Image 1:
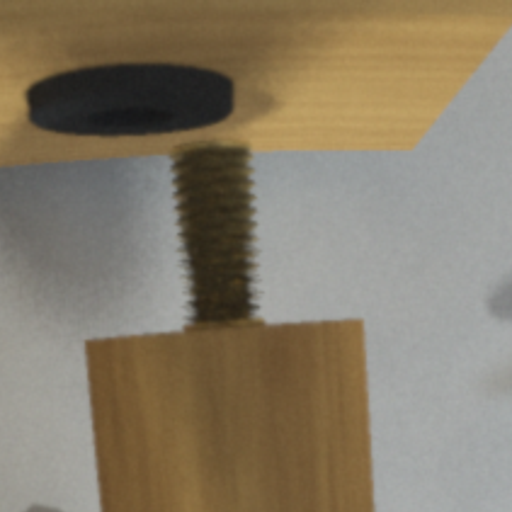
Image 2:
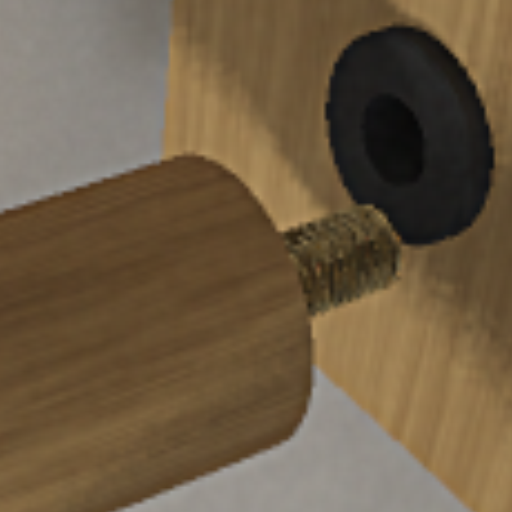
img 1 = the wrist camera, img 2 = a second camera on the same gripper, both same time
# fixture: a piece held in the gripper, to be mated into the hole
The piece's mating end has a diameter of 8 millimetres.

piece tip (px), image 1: (210, 146)
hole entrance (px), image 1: (130, 117)
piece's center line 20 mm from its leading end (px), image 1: (226, 359)
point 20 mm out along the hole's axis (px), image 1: (137, 321)
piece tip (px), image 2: (376, 245)
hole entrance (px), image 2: (393, 140)
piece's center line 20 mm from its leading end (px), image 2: (193, 313)
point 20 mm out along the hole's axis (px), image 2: (218, 196)
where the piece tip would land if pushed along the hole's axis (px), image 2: (407, 233)
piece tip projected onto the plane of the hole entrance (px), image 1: (209, 105)

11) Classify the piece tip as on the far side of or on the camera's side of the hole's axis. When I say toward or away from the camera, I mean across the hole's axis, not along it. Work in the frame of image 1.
camera's side

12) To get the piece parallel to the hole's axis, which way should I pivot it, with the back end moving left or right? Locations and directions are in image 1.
left

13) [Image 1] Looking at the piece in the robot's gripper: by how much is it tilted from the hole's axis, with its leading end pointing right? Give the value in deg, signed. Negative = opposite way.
-3

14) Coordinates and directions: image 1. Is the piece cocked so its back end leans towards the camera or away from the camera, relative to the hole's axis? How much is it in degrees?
1° away

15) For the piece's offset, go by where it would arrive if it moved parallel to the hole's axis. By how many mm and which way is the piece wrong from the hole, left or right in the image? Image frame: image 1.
7 mm right

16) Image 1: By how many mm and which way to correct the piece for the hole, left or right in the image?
7 mm left
